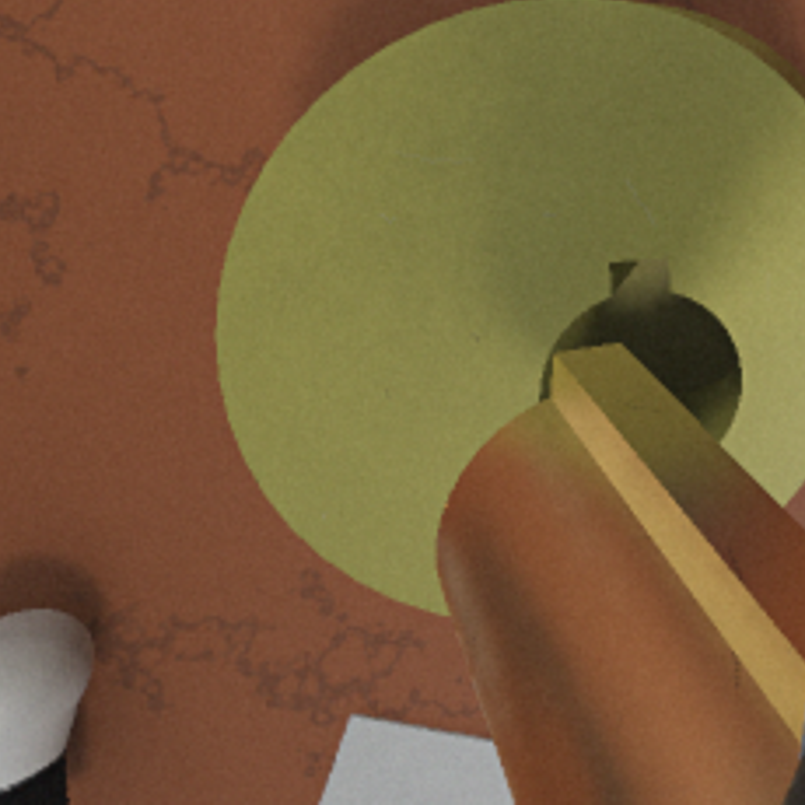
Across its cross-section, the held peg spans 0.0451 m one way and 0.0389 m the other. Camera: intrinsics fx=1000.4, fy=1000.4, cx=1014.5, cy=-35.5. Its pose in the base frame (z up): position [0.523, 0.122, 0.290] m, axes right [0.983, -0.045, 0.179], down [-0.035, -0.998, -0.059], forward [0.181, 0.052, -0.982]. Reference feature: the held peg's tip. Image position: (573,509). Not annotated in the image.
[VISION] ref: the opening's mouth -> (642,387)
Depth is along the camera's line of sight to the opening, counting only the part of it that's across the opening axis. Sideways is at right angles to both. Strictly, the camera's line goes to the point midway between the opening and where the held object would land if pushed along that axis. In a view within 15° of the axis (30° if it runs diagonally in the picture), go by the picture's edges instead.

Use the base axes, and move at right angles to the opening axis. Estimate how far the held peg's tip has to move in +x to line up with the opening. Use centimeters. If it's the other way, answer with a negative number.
0.14

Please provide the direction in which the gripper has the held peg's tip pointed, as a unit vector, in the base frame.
[-0.47, 0.09, -0.88]

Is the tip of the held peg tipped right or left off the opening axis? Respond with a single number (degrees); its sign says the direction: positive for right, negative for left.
-27

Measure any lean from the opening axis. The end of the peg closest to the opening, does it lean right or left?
It leans left.

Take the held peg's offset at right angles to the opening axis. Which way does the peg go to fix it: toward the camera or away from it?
Toward the camera, 1.6 mm.

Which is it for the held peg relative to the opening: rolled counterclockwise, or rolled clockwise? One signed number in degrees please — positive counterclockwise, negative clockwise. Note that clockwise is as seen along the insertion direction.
-6

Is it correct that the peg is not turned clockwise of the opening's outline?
No

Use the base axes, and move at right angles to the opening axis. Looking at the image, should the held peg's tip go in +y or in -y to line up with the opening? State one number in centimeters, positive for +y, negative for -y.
0.10

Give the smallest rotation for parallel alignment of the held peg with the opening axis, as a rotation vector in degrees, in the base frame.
[-5, -28, 0]

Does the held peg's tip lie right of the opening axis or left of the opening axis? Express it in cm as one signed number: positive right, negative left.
-0.07

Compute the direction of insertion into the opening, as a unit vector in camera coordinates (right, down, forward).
[-0.18, 0.06, 0.98]

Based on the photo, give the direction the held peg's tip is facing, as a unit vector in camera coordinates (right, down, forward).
[-0.62, -0.02, 0.78]

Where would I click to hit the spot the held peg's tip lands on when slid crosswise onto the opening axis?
(582,501)

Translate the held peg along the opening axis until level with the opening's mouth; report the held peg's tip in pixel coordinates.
(635,393)

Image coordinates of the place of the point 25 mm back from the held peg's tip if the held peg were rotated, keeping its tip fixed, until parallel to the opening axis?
(526,597)
